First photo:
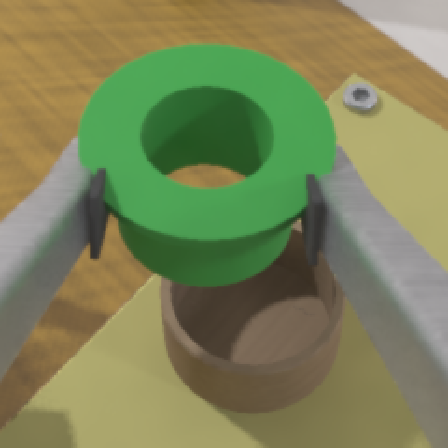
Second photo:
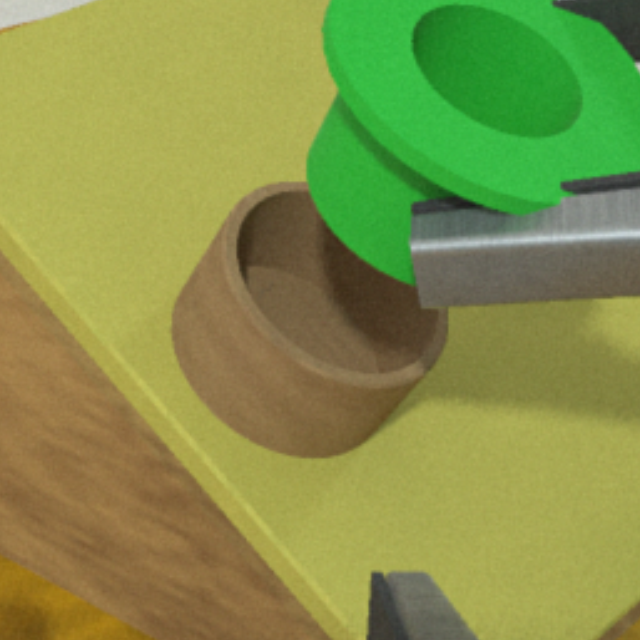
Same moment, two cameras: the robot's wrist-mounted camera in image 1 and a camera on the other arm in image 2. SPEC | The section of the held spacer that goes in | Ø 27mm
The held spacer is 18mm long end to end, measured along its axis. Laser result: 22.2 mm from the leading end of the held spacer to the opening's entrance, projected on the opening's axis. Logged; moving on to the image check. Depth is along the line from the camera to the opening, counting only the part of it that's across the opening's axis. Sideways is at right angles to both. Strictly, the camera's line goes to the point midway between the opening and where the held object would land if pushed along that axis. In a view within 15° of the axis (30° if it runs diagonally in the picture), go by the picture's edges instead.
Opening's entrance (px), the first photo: (252, 288)
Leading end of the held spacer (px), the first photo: (205, 213)
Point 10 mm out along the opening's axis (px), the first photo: (253, 259)
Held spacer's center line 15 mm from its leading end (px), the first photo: (206, 149)
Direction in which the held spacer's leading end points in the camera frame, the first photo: [-0.01, 0.61, 0.79]
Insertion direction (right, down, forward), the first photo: [0.03, 0.54, 0.84]
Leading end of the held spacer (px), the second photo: (420, 199)
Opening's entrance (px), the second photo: (339, 279)
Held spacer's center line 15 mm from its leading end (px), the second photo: (483, 94)
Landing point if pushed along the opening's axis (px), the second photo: (327, 322)
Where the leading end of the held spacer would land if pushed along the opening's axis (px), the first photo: (207, 282)
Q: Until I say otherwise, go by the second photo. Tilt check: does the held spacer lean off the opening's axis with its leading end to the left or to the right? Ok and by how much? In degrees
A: Right, 5.7°
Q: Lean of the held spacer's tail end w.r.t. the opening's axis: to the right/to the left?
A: Left
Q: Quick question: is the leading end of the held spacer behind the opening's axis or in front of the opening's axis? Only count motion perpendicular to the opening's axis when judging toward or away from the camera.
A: In front
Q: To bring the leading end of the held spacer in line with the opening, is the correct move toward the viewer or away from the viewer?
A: Away
